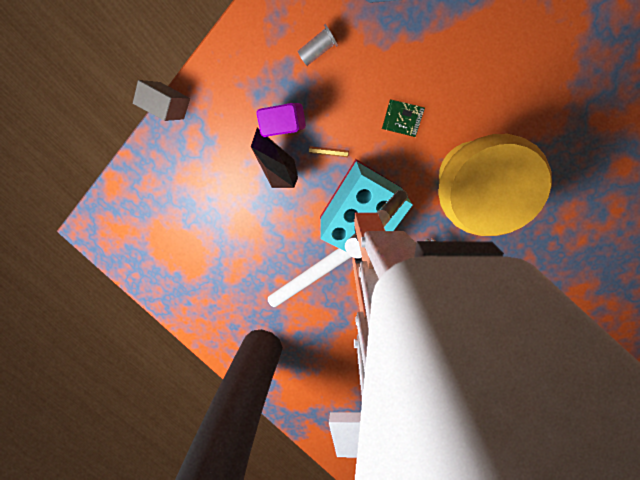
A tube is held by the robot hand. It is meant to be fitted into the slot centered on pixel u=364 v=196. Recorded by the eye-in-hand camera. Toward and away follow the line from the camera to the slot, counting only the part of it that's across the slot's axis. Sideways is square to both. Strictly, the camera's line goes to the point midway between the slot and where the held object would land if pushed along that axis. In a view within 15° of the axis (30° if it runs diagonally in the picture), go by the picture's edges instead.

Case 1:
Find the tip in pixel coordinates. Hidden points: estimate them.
(401, 195)

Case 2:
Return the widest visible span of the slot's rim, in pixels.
15 px

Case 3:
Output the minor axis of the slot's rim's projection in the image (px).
14 px

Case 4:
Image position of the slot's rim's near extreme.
(361, 190)

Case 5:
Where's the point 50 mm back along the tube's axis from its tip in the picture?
(382, 217)

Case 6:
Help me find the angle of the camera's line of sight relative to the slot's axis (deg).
21°

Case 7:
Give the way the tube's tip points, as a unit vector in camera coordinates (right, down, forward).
[0.47, -0.42, 0.77]

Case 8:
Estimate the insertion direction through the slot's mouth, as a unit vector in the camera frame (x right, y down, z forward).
[0.00, -0.46, 0.89]

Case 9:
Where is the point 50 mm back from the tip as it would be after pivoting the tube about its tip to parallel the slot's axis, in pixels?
(417, 219)

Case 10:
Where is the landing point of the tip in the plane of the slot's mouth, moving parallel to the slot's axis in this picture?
(398, 189)

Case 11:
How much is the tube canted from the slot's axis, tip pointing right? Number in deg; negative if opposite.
25

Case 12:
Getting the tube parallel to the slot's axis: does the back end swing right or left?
Right

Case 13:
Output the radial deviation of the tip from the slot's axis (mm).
29.8 mm
